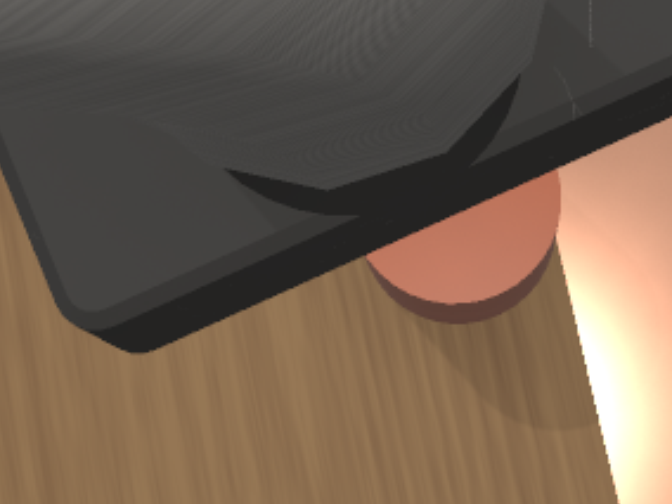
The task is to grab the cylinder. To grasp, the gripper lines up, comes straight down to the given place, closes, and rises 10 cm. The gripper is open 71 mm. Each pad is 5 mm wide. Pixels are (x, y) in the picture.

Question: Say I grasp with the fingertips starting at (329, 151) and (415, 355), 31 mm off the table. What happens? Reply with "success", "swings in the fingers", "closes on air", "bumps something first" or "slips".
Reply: slips
